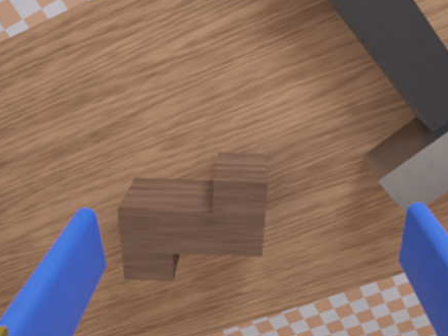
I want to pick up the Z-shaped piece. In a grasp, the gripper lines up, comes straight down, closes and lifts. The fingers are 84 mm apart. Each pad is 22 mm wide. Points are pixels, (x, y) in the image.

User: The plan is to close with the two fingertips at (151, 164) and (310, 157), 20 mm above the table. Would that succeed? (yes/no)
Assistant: yes
